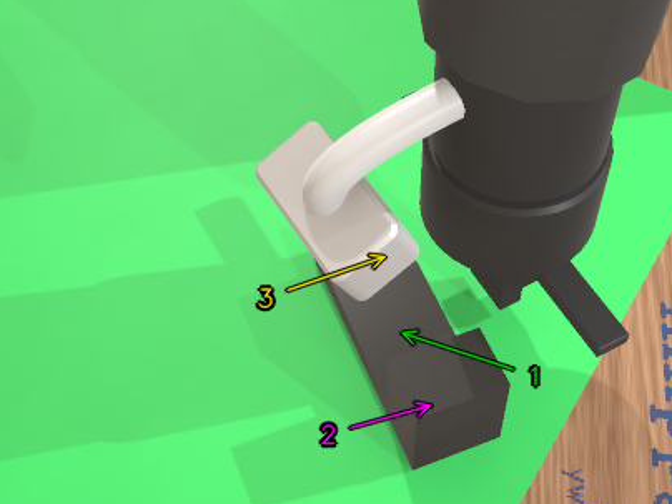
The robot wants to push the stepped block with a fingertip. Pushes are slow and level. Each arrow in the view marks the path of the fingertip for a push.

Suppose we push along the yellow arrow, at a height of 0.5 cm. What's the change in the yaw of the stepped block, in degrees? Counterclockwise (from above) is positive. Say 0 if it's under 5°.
-28
